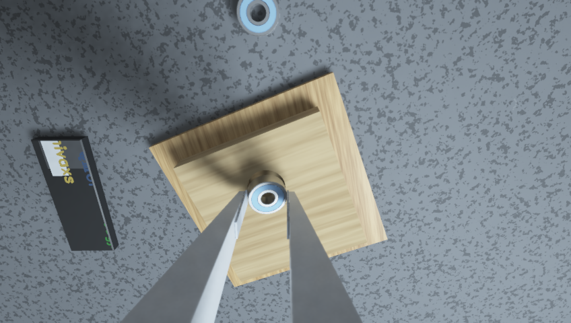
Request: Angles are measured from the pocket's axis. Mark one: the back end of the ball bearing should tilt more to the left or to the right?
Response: left
